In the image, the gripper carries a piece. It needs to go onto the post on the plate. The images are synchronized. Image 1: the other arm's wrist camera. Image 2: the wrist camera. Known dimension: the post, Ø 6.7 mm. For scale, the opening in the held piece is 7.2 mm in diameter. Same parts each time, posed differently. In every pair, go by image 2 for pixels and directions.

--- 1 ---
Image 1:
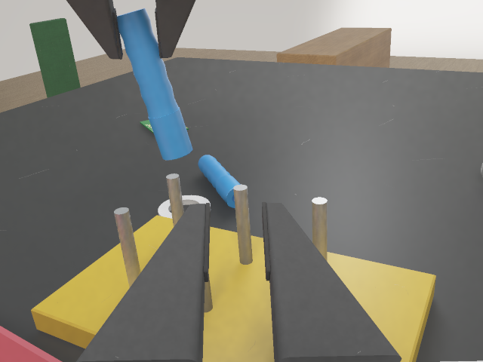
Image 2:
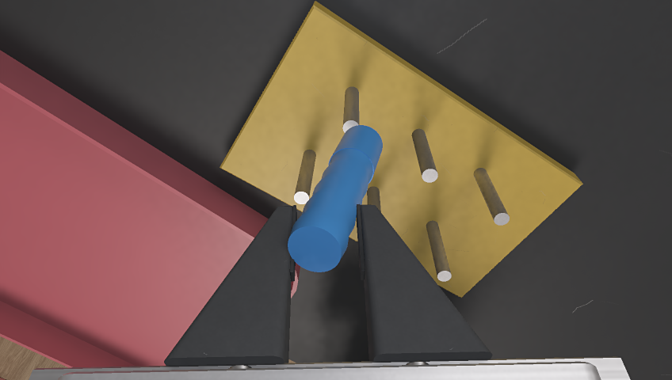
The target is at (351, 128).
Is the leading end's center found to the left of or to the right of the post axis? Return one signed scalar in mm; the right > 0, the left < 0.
4.3

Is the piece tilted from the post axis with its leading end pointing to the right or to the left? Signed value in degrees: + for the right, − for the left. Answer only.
11

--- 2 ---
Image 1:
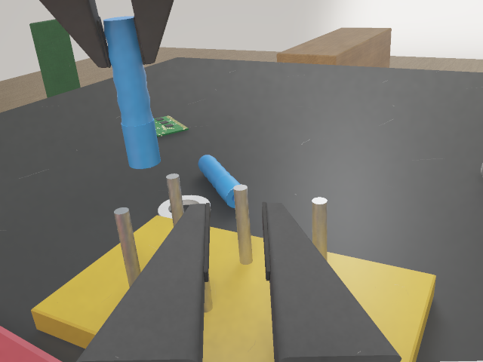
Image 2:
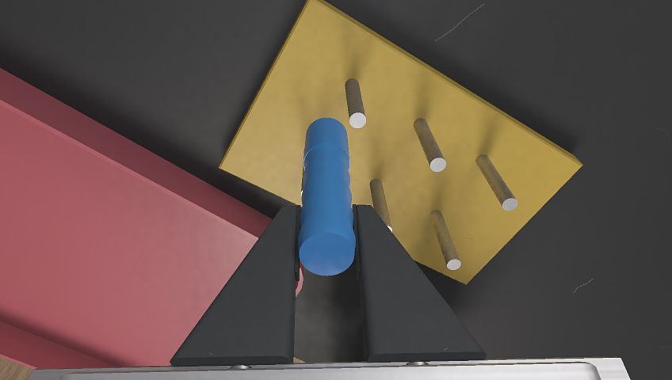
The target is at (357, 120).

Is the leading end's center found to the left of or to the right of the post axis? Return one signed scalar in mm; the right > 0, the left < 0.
-12.6

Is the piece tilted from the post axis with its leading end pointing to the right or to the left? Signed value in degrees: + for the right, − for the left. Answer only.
1

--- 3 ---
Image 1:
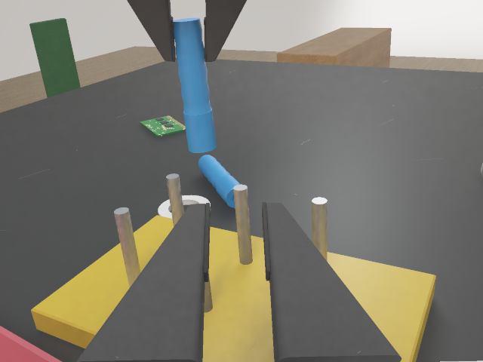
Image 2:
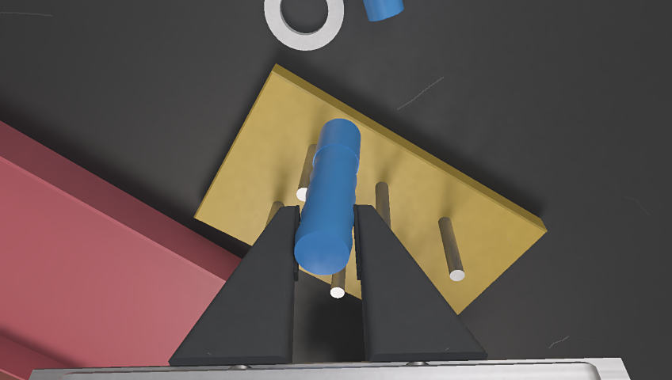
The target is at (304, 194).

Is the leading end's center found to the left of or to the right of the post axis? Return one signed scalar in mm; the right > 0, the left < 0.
9.8

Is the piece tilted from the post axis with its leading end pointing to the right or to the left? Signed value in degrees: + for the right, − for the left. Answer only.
1

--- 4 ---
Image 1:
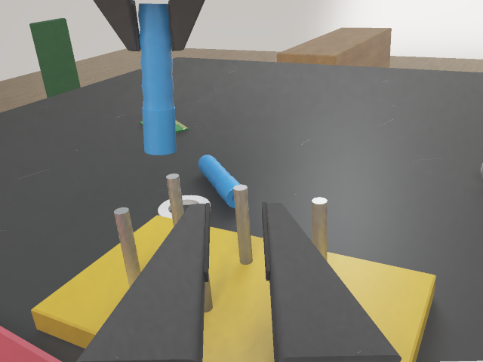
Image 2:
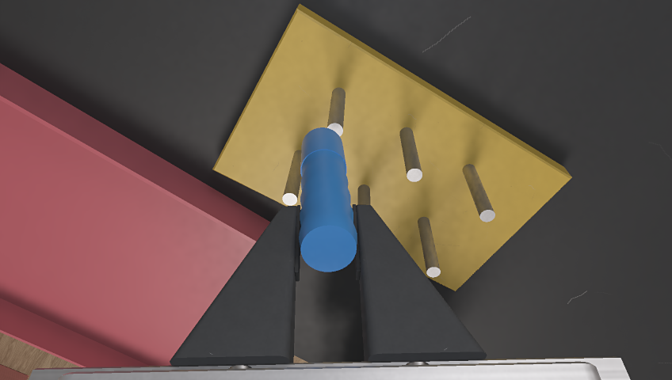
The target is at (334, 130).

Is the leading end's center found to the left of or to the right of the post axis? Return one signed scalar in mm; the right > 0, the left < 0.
-4.2

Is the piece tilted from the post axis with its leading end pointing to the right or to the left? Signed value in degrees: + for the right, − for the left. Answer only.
-5

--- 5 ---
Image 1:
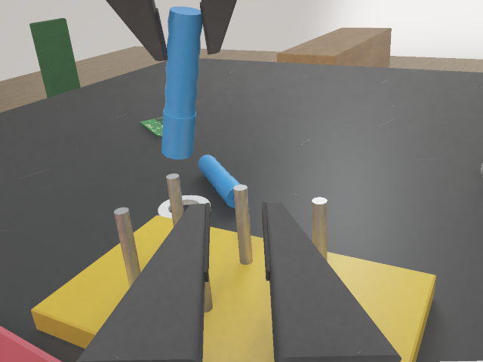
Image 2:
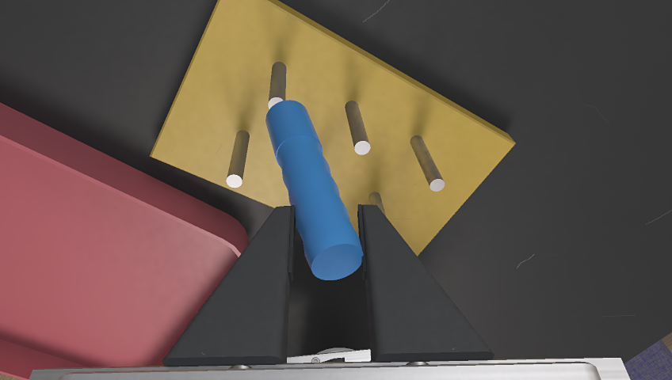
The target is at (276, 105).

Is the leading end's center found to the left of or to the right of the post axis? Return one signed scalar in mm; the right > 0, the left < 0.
4.0

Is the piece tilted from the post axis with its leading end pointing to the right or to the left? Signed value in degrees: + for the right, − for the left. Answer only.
-12
